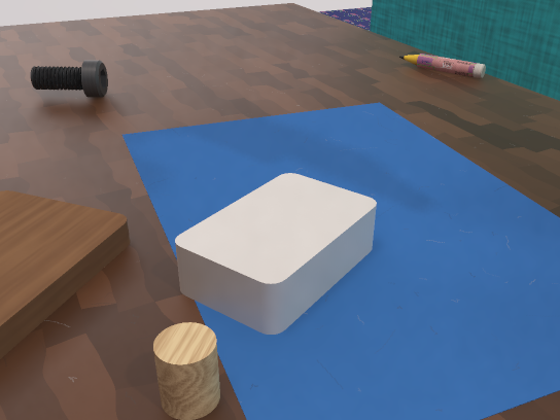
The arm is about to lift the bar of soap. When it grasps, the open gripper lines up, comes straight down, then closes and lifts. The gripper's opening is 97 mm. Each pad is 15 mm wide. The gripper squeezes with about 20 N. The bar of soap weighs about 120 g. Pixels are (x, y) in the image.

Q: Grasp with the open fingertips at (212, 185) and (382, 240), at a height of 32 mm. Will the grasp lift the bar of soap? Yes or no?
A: No
